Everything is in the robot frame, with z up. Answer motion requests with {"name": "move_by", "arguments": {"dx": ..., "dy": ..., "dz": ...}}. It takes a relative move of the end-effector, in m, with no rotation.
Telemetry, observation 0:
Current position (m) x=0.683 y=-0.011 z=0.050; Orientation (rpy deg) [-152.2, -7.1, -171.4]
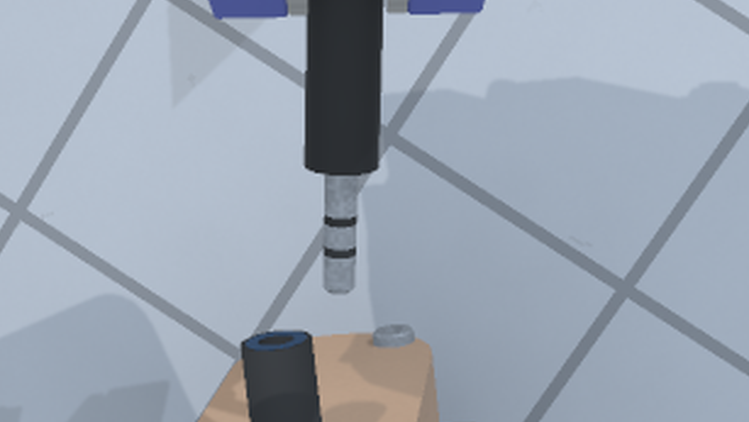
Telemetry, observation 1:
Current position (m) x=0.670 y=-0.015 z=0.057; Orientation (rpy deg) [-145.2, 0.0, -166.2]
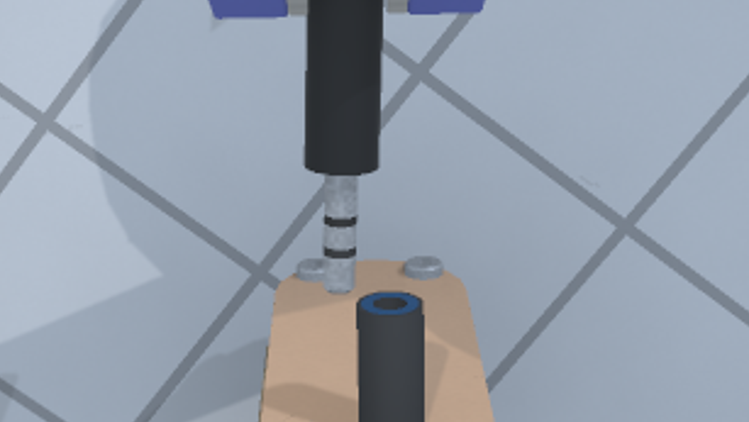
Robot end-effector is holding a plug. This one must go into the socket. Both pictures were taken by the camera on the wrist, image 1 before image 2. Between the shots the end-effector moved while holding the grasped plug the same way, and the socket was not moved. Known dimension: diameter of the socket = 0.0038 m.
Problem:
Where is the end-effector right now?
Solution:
x=0.670 y=-0.015 z=0.057
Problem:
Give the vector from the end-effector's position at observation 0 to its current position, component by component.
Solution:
x=-0.013 y=-0.004 z=0.007
